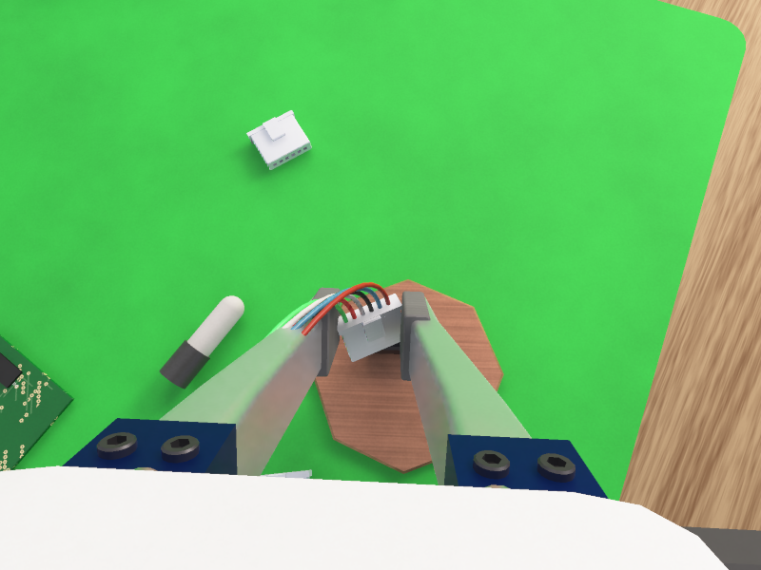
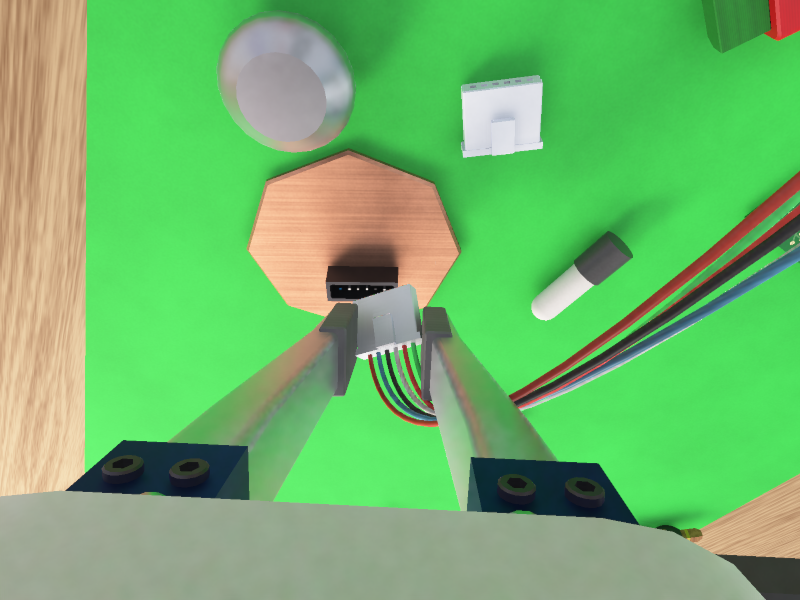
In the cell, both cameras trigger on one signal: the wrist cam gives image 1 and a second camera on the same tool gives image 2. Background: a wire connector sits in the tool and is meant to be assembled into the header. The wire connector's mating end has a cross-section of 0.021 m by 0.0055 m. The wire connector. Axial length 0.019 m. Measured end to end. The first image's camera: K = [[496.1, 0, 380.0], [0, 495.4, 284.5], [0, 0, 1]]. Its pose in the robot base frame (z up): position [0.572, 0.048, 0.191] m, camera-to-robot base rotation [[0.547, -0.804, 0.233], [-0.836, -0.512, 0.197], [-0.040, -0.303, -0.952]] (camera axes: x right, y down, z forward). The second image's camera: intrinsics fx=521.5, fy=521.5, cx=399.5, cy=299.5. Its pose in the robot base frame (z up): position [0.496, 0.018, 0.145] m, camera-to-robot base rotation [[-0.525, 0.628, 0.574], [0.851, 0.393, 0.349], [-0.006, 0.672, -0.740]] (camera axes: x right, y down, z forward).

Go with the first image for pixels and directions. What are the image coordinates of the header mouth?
(398, 338)

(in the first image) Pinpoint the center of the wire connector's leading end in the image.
(377, 345)

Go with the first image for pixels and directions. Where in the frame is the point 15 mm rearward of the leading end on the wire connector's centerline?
(369, 319)

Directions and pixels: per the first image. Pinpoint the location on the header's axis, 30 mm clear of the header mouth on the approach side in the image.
(398, 319)

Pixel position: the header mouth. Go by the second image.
(362, 292)

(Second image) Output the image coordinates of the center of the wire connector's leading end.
(383, 295)

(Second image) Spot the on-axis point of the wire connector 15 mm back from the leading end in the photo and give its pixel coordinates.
(389, 338)

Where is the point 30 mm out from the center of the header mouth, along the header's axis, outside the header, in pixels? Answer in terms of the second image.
(356, 358)

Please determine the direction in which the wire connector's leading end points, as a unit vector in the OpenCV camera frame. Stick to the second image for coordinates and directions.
[-0.14, -0.91, 0.39]

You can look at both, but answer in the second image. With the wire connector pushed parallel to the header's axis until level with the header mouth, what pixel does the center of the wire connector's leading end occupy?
(384, 283)

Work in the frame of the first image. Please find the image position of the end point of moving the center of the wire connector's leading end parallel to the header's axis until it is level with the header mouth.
(377, 348)

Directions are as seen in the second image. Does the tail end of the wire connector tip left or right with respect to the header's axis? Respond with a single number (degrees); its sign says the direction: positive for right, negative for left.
10

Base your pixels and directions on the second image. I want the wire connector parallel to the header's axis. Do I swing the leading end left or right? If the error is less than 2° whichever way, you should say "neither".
Right

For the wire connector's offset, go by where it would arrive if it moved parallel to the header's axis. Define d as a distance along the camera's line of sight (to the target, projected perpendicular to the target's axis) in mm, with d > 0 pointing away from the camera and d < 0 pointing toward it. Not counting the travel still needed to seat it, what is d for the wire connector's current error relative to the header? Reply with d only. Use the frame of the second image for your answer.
-4.4

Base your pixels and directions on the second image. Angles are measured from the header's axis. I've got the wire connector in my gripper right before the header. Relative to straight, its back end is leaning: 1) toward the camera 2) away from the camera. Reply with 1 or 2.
2

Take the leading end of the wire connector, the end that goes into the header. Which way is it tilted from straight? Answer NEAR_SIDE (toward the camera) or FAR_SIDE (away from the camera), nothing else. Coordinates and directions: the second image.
NEAR_SIDE

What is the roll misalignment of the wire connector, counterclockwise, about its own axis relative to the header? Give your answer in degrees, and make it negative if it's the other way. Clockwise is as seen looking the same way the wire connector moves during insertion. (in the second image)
27

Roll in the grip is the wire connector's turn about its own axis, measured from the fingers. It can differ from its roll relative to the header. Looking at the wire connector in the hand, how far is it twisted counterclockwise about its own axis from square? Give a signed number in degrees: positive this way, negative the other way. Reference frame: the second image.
24

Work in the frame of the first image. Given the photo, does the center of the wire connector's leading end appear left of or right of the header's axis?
Left

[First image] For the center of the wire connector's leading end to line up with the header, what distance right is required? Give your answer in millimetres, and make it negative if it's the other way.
7.6
